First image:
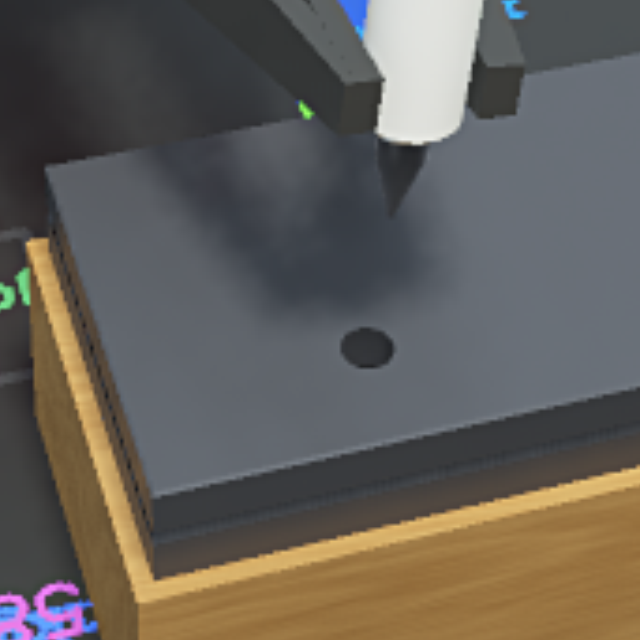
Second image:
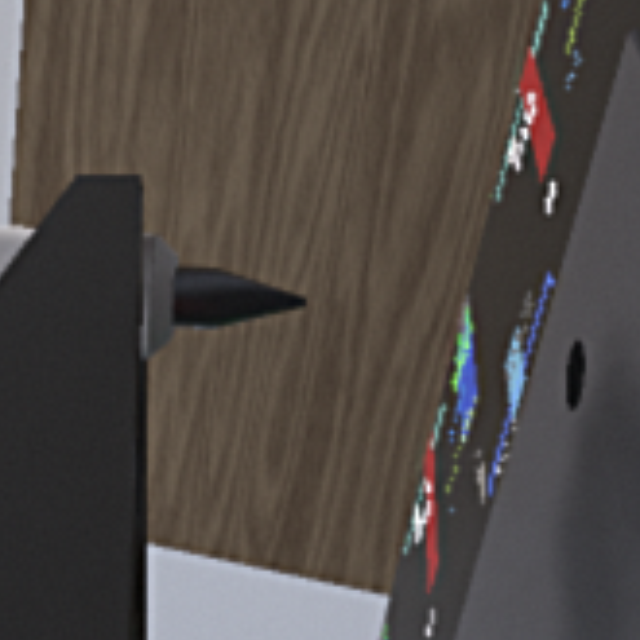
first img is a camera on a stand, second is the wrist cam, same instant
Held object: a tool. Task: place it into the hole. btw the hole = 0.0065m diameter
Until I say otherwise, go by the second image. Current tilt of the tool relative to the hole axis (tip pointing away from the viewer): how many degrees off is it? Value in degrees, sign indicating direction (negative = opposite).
0
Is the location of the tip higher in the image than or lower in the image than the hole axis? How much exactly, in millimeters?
2 mm higher
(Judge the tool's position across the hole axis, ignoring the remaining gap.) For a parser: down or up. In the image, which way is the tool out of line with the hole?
up
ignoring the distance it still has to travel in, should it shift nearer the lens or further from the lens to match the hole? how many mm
nearer the lens, 3 mm
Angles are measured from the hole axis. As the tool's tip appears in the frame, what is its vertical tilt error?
Tip tilted up
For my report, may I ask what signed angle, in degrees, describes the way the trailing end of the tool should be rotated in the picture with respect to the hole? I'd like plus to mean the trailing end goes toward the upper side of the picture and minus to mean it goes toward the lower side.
+8°
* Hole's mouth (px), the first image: (367, 348)
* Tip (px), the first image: (390, 215)
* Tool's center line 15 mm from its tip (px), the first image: (407, 108)
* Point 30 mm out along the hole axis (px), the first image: (380, 170)
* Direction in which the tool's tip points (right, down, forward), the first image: [-0.11, 0.83, 0.54]
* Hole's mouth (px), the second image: (575, 374)
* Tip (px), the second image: (305, 302)
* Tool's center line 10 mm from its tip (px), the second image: (205, 297)
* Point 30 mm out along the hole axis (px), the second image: (261, 312)
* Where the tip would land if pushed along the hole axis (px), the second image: (569, 354)
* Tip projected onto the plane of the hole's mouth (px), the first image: (378, 368)
